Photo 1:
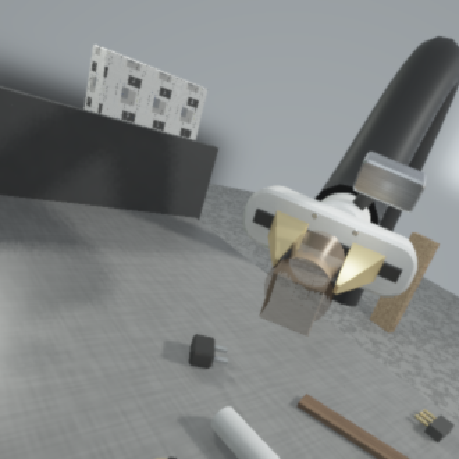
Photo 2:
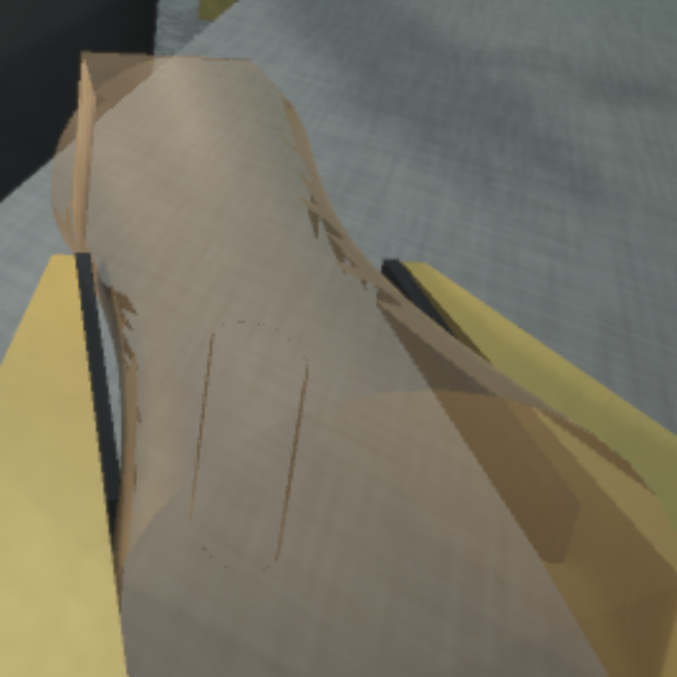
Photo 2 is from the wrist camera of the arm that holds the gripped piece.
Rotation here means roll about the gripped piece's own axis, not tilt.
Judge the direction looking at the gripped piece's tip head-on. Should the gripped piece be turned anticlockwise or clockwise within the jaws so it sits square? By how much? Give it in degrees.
2 degrees clockwise
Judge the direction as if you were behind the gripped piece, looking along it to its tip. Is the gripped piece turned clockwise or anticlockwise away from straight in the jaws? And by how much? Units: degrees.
2 degrees clockwise
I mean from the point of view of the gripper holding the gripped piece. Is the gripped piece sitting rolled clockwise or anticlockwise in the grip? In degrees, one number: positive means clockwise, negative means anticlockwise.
2
